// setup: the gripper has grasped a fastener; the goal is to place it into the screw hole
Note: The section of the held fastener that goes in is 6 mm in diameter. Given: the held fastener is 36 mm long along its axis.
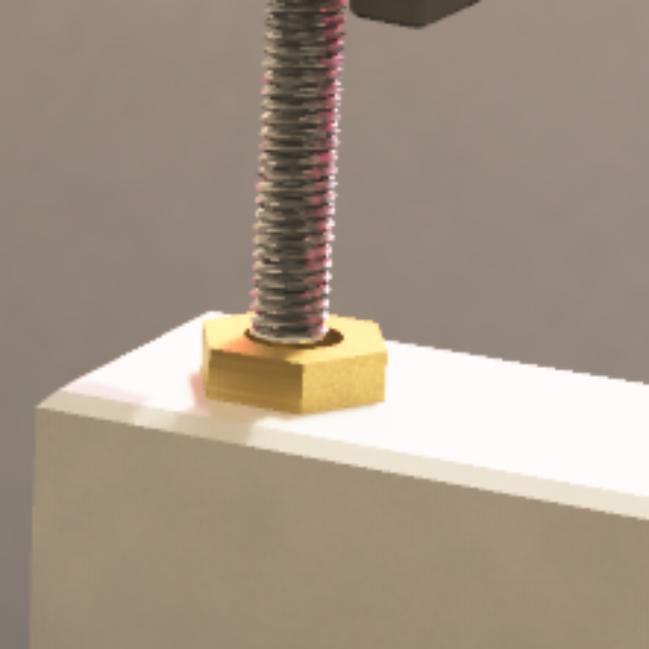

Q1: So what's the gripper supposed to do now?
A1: It's lined up and straight, so guide it straight in.
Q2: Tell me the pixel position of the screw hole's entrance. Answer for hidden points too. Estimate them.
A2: (294, 335)
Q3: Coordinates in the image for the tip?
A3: (287, 334)
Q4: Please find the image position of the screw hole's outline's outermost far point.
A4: (294, 321)
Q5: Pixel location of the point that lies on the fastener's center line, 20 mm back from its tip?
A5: (302, 72)
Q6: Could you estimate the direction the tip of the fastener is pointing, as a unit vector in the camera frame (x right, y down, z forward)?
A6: [-0.02, 0.93, 0.37]
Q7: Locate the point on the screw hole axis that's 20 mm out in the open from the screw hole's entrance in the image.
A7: (308, 73)
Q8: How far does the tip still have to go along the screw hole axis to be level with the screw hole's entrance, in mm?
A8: 0.2 mm
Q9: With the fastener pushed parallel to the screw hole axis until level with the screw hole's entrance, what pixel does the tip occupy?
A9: (287, 336)
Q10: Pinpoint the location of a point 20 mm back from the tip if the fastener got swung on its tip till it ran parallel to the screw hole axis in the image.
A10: (302, 72)
